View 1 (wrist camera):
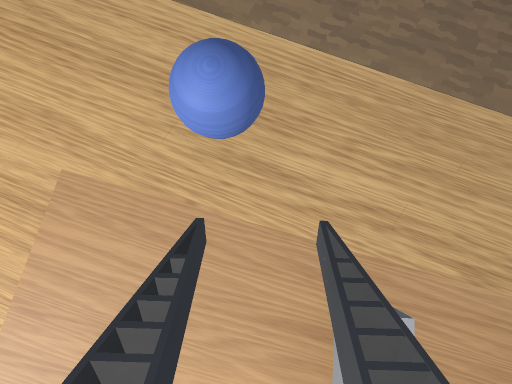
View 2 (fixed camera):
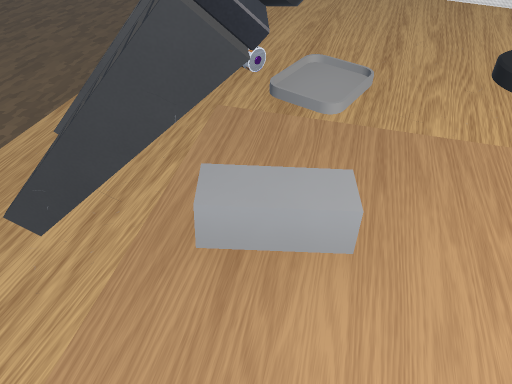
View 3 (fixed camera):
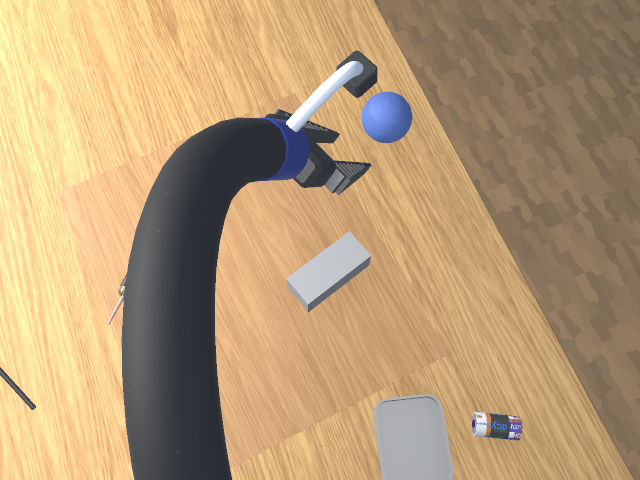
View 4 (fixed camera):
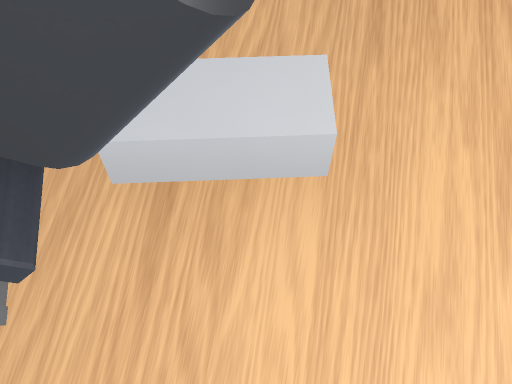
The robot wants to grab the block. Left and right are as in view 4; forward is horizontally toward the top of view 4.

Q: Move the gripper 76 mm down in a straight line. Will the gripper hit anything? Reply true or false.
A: false
